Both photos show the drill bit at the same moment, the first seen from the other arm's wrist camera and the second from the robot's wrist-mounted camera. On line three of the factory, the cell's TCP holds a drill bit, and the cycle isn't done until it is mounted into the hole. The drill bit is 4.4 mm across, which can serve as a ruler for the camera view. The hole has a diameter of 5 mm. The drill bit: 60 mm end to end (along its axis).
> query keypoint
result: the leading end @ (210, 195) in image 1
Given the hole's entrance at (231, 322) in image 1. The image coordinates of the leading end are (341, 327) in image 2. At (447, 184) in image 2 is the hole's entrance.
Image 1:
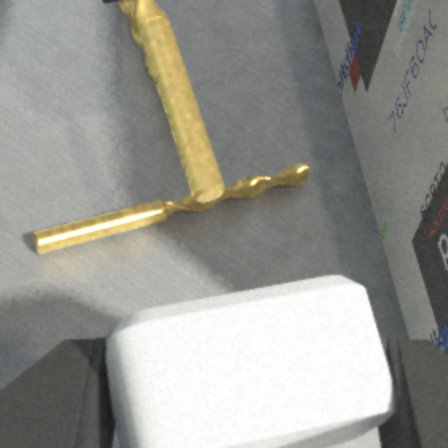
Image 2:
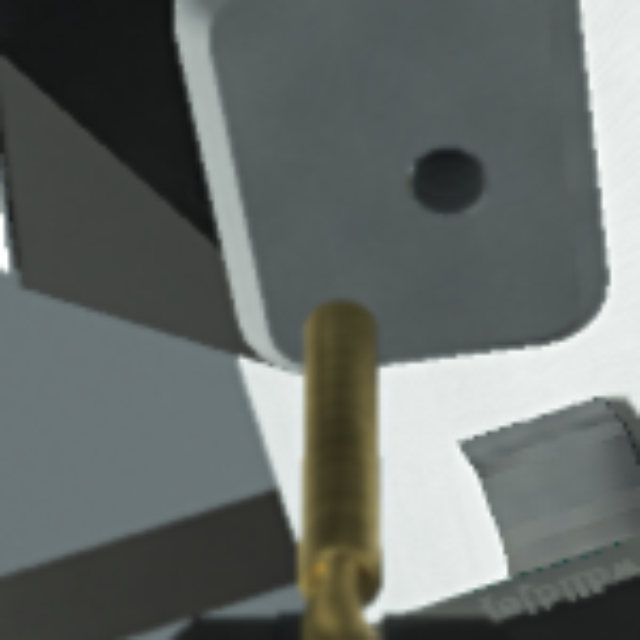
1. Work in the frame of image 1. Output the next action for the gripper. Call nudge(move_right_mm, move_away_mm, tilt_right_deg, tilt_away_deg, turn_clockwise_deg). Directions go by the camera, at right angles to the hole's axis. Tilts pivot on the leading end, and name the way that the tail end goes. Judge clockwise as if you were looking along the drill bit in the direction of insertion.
nudge(-1.3, 6.9, 4, 0, 0)
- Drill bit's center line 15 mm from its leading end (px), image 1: (178, 98)
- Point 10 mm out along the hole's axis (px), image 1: (214, 254)
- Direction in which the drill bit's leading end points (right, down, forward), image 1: [0.30, 0.92, -0.26]
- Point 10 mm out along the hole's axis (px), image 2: (452, 266)
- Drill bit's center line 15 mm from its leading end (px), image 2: (341, 461)
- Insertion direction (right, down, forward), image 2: [0.00, -0.60, 0.80]
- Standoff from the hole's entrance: 15.7 mm
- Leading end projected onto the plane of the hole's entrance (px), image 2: (342, 195)
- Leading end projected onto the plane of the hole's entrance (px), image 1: (238, 307)
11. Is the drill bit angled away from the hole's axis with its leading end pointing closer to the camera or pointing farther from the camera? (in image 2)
Farther
